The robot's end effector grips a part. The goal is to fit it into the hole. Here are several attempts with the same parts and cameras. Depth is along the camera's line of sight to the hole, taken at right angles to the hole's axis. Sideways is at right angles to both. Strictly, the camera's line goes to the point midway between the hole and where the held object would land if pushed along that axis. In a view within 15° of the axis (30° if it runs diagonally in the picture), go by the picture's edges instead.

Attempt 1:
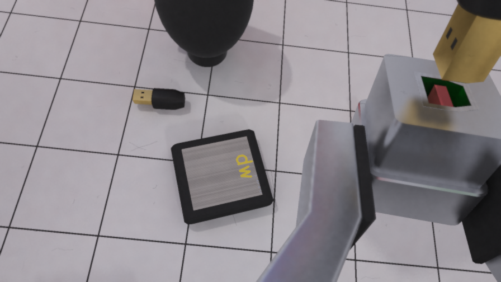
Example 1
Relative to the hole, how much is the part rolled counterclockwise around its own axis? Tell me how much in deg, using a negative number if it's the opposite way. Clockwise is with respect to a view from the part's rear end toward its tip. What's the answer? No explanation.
0
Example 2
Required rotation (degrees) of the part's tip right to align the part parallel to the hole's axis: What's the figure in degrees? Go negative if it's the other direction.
0
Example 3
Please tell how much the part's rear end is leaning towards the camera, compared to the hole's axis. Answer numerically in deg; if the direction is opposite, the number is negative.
0
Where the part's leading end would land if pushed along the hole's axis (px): [444, 92]
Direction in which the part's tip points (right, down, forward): [-0.08, 0.70, 0.72]

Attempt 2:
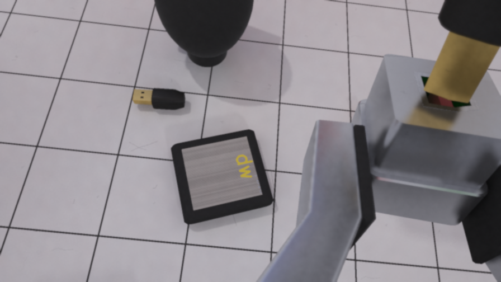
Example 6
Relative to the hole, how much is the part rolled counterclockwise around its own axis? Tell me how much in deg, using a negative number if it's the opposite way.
-28
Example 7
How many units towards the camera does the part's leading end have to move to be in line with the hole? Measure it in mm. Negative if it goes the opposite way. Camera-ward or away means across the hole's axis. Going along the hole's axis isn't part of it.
-2
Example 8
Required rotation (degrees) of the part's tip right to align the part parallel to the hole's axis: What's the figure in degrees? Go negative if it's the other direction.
-3
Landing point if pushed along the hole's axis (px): [445, 97]
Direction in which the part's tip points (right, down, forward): [-0.02, 0.71, 0.71]

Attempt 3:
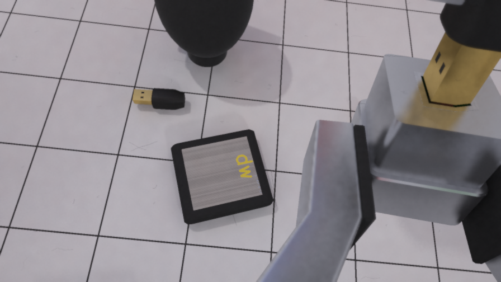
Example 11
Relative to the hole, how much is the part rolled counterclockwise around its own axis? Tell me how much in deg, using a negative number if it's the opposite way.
0
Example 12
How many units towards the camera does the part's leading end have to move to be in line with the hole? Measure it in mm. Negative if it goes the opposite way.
0
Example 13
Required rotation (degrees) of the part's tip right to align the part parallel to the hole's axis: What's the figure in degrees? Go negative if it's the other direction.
0
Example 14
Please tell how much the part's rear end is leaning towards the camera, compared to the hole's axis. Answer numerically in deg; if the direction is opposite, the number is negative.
0
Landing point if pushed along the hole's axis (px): [445, 92]
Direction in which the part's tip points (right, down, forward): [-0.08, 0.69, 0.72]

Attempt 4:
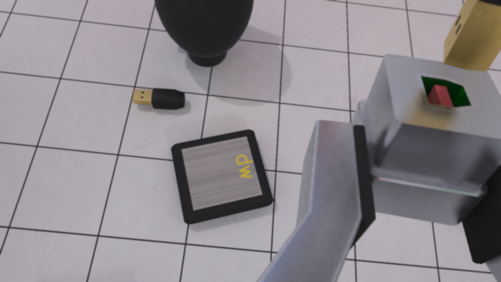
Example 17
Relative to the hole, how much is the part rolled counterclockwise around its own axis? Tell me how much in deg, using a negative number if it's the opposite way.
-13
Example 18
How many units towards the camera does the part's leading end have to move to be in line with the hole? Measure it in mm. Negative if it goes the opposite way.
4
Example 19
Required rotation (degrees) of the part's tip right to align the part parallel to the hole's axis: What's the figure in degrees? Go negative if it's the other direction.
0
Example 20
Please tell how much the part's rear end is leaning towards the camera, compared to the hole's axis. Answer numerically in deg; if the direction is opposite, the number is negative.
0
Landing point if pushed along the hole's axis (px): [449, 82]
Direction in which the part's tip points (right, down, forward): [-0.08, 0.69, 0.72]

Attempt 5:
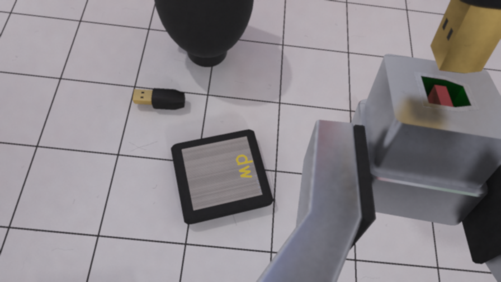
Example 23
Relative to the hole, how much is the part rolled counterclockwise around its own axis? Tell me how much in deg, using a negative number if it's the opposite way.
0
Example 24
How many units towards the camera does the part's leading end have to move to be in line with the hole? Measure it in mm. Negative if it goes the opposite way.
1
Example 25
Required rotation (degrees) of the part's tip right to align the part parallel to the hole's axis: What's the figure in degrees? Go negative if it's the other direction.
-2
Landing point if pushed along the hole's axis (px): [440, 87]
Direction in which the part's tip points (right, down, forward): [-0.04, 0.70, 0.71]

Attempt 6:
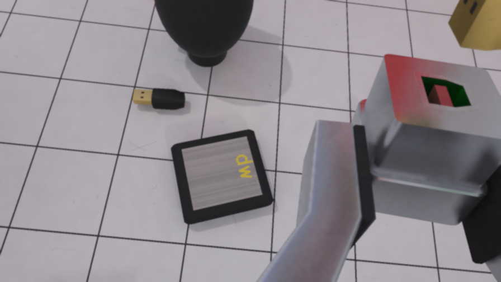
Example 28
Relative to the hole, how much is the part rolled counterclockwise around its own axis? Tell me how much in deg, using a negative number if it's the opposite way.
1
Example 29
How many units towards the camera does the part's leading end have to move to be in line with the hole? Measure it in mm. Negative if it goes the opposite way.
1
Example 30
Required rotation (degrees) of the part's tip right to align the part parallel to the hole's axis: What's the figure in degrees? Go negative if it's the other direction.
0
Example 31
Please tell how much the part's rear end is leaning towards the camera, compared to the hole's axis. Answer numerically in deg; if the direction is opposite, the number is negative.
0
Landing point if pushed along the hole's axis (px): [446, 88]
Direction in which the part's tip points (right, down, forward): [-0.08, 0.69, 0.72]

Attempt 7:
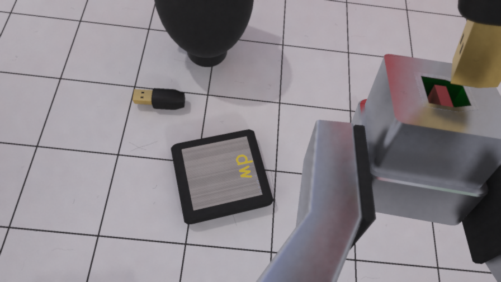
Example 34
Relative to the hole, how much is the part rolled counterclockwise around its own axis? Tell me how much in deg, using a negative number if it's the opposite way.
-14
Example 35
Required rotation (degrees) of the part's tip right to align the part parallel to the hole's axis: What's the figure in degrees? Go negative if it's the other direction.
-7
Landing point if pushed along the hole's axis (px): [462, 93]
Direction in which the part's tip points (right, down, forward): [0.07, 0.71, 0.70]

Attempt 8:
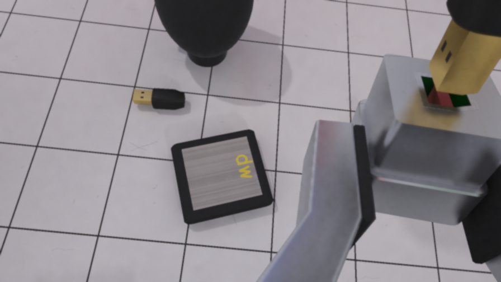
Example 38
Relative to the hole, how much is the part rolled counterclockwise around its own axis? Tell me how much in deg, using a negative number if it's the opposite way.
0
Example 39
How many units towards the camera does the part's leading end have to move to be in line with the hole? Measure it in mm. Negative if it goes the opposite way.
0
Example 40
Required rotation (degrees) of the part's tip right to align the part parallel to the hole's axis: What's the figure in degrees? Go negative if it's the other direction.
0
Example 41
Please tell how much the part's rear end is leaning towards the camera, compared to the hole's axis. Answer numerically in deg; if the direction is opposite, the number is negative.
0
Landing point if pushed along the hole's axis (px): [445, 92]
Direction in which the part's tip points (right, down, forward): [-0.08, 0.70, 0.71]
